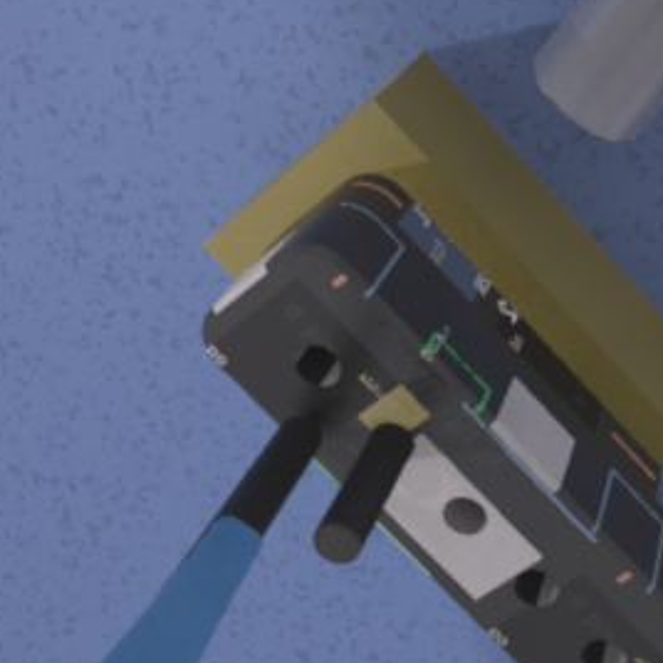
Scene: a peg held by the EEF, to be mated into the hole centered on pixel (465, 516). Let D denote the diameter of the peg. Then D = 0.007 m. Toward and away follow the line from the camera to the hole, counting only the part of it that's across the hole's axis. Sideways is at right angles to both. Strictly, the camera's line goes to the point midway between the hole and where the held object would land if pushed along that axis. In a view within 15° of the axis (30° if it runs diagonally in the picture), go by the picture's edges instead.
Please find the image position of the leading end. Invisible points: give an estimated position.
(300, 436)
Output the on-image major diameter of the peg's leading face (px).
46
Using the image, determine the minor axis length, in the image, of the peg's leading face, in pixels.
41
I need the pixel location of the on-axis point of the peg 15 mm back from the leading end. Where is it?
(267, 485)
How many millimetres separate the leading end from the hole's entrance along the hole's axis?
3.1 mm
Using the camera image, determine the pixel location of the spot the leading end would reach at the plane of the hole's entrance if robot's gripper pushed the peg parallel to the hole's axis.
(308, 424)
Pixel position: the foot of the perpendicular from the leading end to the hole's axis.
(459, 529)
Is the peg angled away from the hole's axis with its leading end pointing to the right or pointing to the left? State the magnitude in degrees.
1° left
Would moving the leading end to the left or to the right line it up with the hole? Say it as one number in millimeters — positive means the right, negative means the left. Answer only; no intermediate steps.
28.4
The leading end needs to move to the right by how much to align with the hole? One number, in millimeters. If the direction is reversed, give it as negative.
28.4
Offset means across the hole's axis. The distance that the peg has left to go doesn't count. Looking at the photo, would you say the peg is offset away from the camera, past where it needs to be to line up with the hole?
No
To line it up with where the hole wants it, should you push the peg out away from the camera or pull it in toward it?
Push out
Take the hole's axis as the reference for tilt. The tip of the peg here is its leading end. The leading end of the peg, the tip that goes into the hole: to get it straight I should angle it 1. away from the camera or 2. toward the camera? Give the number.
2
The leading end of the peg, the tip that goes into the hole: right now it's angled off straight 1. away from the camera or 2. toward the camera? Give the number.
1
